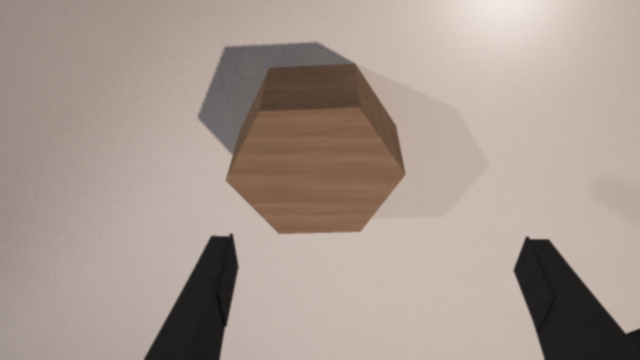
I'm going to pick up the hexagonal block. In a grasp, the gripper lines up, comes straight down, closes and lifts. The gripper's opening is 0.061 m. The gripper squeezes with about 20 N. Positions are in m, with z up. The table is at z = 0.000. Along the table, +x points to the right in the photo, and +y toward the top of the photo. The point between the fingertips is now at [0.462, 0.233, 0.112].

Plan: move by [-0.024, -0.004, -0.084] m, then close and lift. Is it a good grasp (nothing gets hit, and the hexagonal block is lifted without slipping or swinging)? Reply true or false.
false

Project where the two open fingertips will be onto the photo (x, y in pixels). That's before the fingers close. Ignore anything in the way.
[209, 84] and [378, 85]

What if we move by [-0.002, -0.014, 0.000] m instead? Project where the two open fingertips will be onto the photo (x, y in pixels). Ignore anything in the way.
[235, 291] and [495, 295]

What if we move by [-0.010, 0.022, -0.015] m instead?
[190, 128] and [477, 130]

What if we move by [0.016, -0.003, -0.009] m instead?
[309, 232] and [570, 235]

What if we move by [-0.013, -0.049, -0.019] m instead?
[223, 311] and [418, 313]
